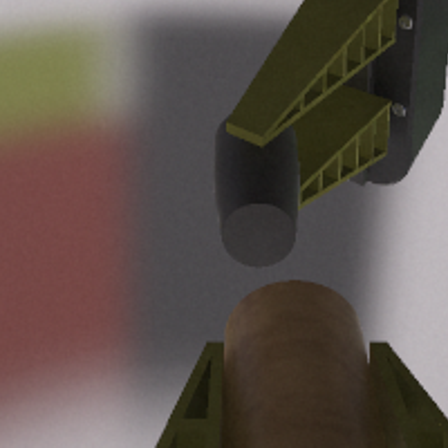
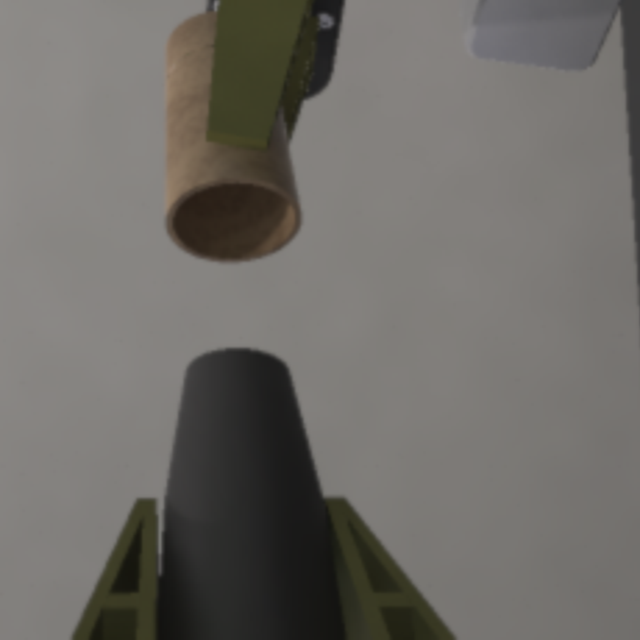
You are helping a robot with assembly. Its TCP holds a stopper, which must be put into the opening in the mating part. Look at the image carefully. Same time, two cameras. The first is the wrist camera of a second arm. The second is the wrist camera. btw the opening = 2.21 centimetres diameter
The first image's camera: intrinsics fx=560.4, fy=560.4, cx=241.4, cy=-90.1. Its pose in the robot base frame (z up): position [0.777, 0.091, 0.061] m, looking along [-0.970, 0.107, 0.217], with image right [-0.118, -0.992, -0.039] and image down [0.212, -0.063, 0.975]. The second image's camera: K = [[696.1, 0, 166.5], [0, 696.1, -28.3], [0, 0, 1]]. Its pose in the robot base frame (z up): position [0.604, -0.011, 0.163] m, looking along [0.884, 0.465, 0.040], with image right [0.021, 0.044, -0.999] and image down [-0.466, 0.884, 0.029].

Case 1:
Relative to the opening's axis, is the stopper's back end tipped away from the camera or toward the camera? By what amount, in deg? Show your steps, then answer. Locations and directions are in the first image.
Leading end at [258, 235]
30 mm back along its center line: [255, 151]
If it were straight, that would be at [255, 148]
The difference has a component of 3.3 px away from the camera
At about 3.18 px/mm, that's 3.3 / 3.18 = 1.0 mm
Its back end leans asin(1.0 / 30) = 2° that way, so its leading end points toward the camera
Answer: Away, 2°
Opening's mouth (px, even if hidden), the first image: [293, 335]
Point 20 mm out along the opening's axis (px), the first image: [284, 245]
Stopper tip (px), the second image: [237, 375]
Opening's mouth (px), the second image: [233, 222]
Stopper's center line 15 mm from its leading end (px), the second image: [243, 487]
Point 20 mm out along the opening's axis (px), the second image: [243, 333]
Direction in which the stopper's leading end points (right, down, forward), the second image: [0.03, -0.57, 0.82]
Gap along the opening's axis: 23.7 mm
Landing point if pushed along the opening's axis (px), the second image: [226, 241]
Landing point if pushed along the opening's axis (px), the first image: [262, 340]
